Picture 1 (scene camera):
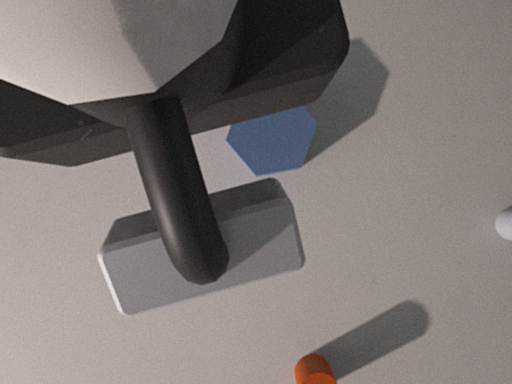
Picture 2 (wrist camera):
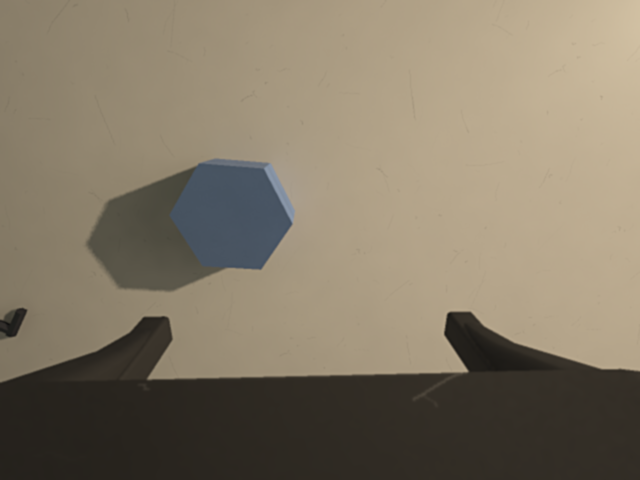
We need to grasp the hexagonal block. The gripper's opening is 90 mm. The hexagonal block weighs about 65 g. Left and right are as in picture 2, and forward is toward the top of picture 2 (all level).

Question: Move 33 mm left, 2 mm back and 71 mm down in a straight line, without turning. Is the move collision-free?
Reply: Yes.
